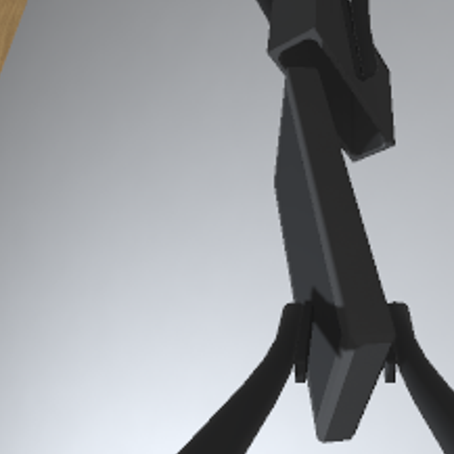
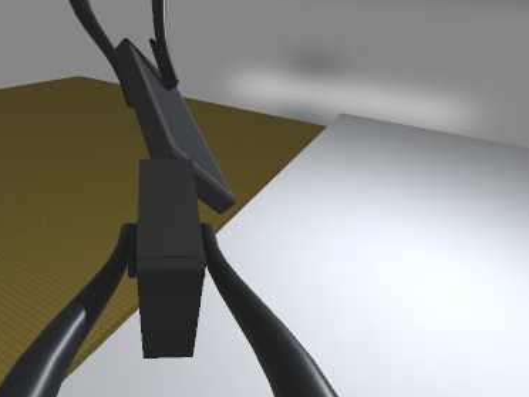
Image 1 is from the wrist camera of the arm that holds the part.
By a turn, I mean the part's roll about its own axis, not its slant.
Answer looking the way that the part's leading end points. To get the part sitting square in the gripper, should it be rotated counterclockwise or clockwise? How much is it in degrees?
Counterclockwise, 11°

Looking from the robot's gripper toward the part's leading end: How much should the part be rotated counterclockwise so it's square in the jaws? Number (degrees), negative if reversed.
11
